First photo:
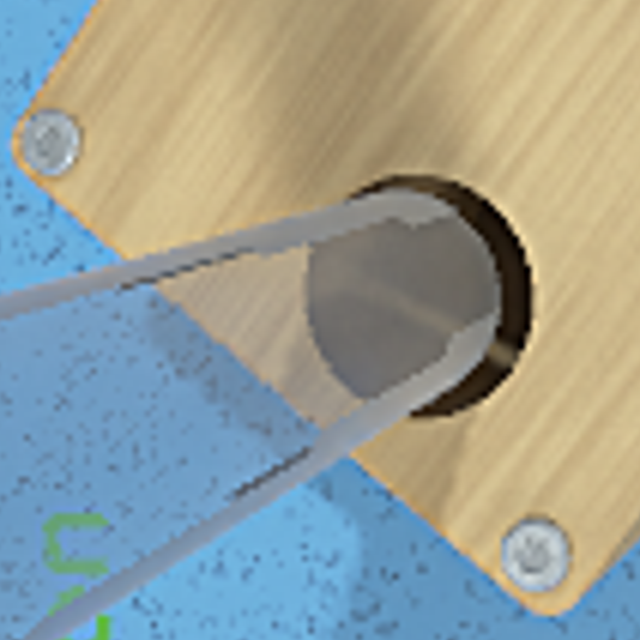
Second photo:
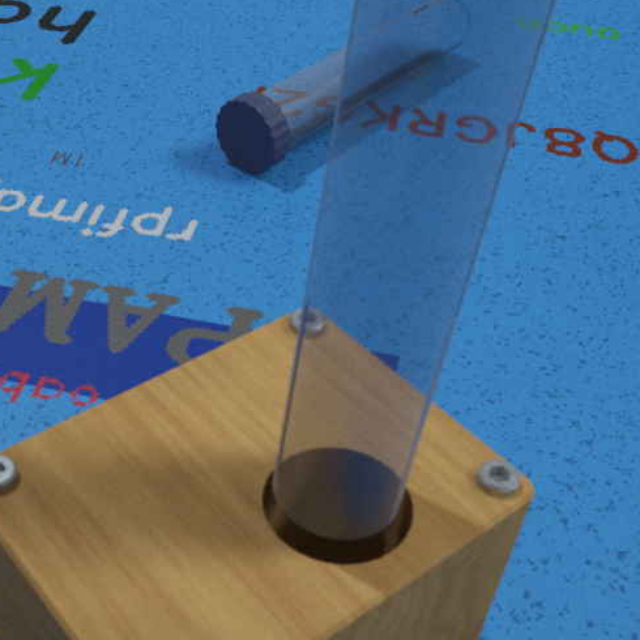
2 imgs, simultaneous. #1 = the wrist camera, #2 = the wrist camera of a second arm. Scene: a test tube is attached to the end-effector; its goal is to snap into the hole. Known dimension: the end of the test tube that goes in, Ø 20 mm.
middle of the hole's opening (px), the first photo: (416, 296)
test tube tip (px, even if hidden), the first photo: (403, 292)
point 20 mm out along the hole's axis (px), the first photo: (341, 318)
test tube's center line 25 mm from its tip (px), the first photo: (310, 333)
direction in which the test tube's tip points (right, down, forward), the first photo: [0.30, 0.01, 0.95]
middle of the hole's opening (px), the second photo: (337, 502)
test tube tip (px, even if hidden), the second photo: (335, 493)
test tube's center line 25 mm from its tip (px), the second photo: (363, 375)
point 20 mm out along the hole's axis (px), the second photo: (352, 414)
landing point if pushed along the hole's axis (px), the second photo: (333, 504)
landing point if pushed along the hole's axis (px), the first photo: (412, 290)
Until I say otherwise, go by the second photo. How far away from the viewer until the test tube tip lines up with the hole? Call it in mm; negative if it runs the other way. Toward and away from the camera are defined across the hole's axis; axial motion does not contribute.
0
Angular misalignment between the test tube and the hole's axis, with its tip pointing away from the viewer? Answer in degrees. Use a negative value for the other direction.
-1.4
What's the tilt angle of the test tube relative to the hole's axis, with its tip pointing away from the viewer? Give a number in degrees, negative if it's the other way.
-1.4
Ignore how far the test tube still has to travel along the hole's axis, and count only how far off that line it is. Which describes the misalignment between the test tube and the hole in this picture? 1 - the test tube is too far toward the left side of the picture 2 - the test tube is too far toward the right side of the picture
1
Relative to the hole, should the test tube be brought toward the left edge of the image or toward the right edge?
It should be brought toward the right edge.
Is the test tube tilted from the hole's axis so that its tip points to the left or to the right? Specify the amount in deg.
2.5 degrees left
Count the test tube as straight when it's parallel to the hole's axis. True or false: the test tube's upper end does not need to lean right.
true
